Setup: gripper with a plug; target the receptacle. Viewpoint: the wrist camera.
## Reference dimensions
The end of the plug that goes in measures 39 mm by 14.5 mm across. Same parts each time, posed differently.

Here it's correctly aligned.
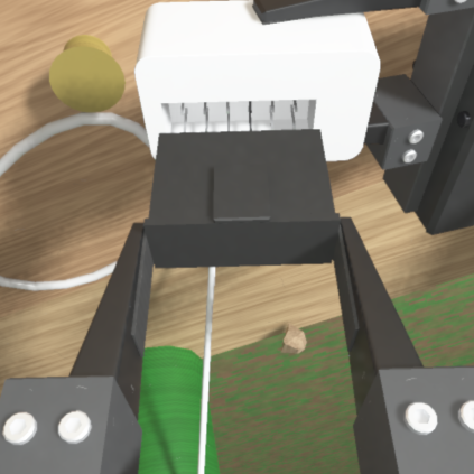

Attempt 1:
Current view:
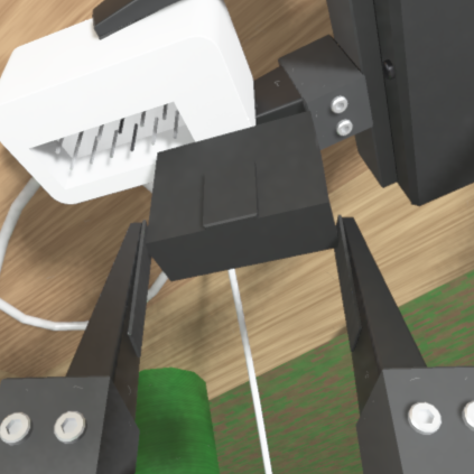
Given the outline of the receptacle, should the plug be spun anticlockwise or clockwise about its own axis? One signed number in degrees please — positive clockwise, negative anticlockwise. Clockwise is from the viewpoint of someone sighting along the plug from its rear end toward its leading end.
-2

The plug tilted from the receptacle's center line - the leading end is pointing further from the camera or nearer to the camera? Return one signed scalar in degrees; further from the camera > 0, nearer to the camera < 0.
0

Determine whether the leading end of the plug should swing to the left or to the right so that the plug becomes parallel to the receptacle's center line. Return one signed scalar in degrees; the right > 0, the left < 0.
0

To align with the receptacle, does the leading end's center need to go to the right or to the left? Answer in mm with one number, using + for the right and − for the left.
-31

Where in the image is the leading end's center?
(240, 153)

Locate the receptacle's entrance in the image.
(114, 149)

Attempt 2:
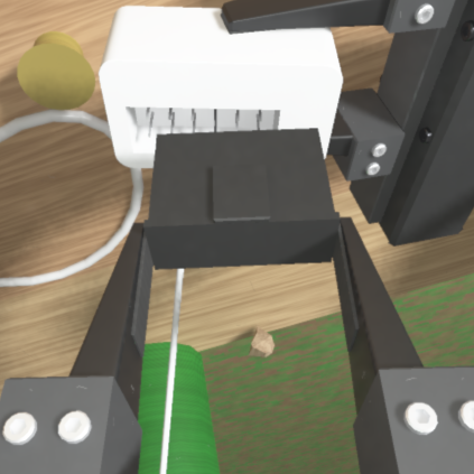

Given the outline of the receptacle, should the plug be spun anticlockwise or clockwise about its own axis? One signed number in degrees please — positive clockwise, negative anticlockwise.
3

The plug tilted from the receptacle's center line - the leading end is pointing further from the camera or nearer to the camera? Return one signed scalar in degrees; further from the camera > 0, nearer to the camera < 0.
0

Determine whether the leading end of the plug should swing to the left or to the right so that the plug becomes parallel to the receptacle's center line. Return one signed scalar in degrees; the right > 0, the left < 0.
1

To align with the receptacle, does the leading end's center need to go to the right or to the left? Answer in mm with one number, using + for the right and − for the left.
-9

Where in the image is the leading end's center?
(238, 153)

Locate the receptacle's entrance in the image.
(204, 132)

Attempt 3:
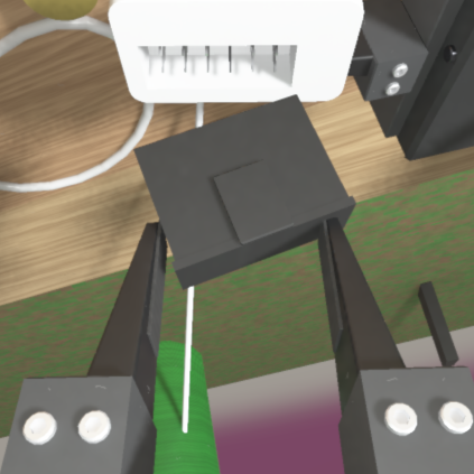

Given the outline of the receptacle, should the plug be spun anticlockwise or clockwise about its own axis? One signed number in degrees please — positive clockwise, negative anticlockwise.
1

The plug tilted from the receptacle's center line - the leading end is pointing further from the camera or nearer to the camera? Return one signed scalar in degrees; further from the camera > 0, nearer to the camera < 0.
-3

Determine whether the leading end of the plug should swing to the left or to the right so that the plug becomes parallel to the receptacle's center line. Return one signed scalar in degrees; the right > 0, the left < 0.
21

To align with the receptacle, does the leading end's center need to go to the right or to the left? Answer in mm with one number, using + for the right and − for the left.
0

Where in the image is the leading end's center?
(217, 137)

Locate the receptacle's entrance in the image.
(218, 67)
